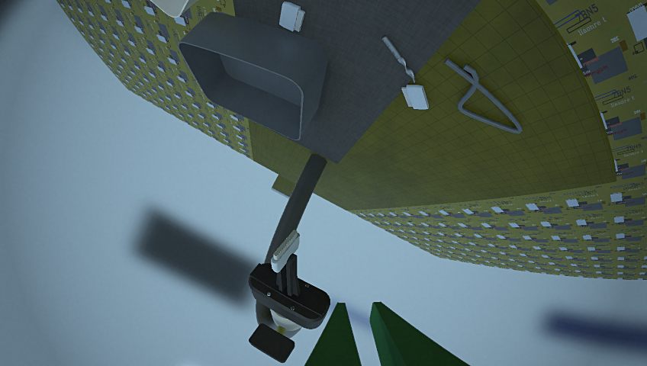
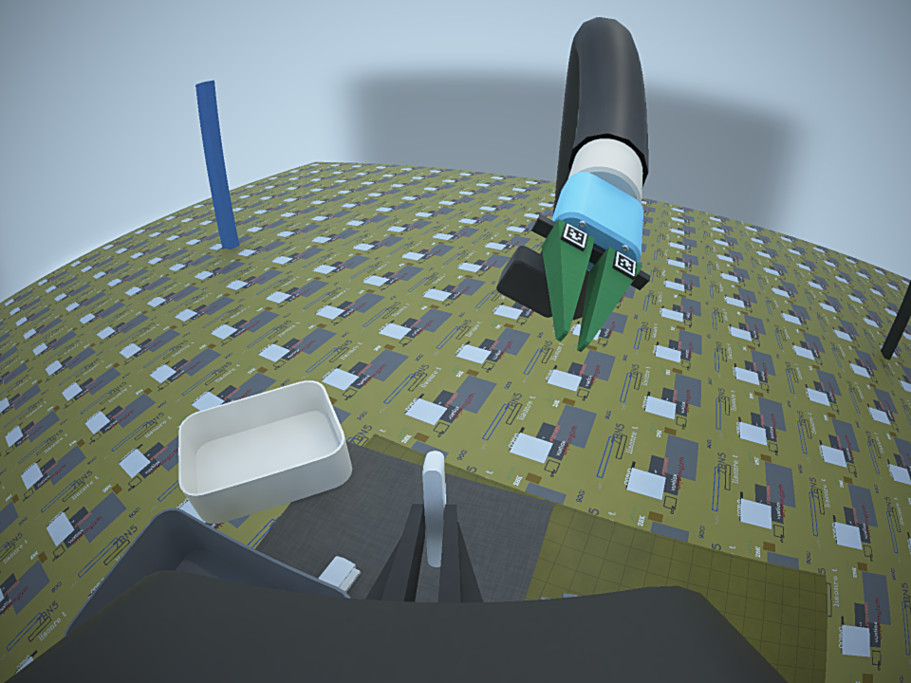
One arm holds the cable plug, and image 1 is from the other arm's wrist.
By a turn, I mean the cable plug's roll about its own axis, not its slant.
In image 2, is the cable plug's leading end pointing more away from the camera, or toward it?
away
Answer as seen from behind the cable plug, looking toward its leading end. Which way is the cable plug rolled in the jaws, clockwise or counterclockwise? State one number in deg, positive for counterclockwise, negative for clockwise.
+2
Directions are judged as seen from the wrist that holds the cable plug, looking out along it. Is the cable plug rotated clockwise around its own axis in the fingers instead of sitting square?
no
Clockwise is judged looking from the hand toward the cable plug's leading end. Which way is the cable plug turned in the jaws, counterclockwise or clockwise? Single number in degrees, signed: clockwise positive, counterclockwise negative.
-2
